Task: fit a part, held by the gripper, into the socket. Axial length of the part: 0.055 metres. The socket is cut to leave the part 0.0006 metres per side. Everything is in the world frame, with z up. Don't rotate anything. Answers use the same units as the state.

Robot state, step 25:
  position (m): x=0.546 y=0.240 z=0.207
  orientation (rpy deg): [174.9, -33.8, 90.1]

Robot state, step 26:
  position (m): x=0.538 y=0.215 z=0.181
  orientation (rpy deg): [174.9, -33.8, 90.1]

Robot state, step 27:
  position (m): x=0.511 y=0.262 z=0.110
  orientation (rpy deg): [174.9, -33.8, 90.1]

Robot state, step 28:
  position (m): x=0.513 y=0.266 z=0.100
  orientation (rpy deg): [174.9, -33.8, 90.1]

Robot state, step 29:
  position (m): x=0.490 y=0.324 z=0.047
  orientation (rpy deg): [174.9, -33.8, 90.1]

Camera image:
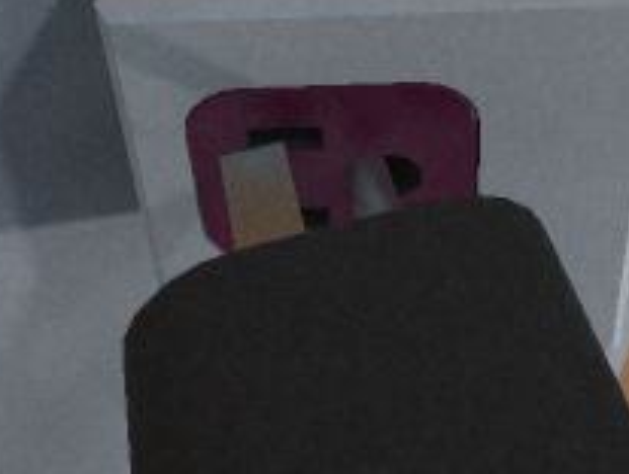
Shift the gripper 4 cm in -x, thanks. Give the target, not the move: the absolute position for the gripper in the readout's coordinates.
x=0.450 y=0.324 z=0.047

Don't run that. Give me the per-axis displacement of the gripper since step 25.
x=-0.056 y=0.084 z=-0.160
